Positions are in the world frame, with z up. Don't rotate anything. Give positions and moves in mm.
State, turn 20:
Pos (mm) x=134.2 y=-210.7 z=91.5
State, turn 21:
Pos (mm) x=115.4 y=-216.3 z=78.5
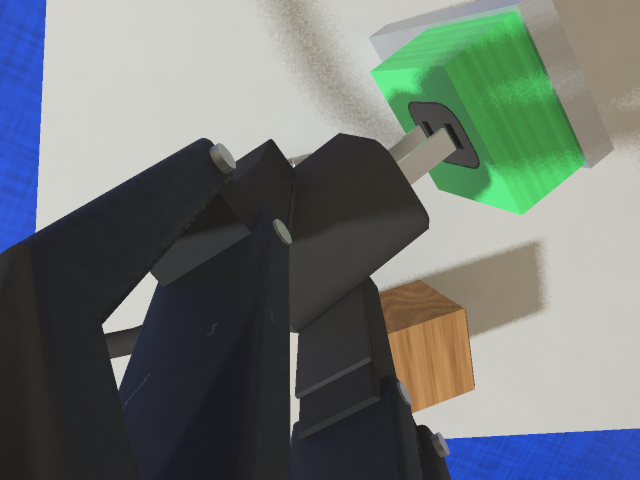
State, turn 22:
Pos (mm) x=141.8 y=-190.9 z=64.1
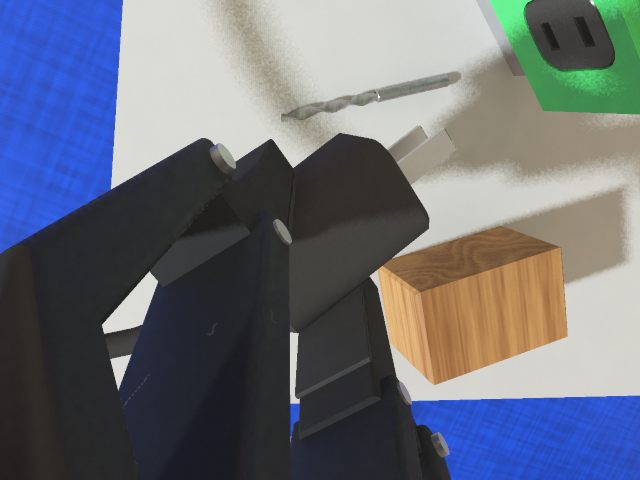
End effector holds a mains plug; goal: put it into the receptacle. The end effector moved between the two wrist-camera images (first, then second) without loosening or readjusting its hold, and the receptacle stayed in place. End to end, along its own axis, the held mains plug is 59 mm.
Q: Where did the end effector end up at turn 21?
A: x=115.4 y=-216.3 z=78.5
